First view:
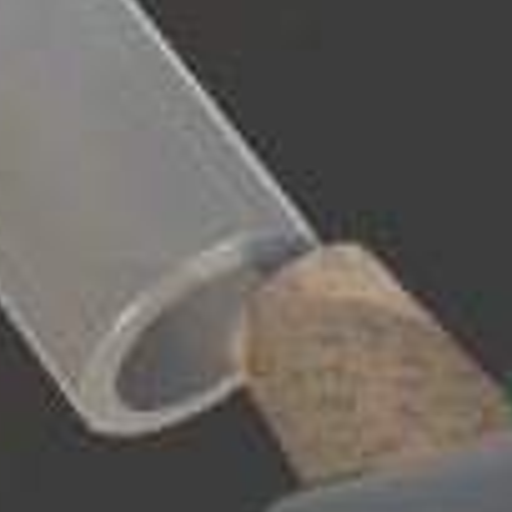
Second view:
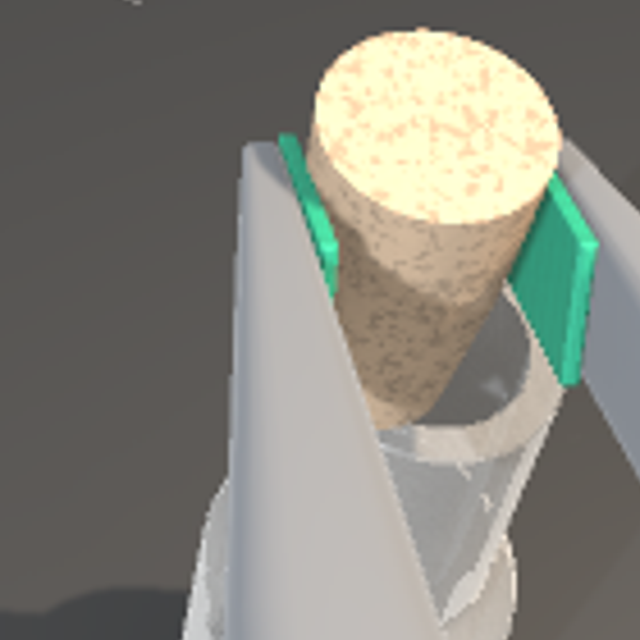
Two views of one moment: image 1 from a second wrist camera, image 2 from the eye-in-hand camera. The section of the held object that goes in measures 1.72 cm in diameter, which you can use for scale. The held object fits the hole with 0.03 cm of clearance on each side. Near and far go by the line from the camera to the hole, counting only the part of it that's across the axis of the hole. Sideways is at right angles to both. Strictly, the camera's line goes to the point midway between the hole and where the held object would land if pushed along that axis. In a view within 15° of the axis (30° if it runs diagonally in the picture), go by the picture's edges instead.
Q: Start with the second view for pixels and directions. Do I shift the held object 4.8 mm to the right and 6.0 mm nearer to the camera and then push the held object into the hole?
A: No. That move goes the wrong way. Move the held object 4.8 mm to the right and 6.0 mm further from the camera. Then guide it straight in.
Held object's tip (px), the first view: (298, 304)
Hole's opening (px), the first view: (206, 338)
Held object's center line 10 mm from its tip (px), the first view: (367, 396)
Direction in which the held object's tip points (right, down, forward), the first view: [-0.54, -0.79, 0.30]
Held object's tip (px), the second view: (366, 358)
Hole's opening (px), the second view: (430, 339)
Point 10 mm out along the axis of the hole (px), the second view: (450, 277)
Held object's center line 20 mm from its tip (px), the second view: (405, 227)
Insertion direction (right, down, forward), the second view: [-0.01, 0.67, 0.74]
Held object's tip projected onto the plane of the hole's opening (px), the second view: (361, 377)
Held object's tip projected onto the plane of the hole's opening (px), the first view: (278, 276)
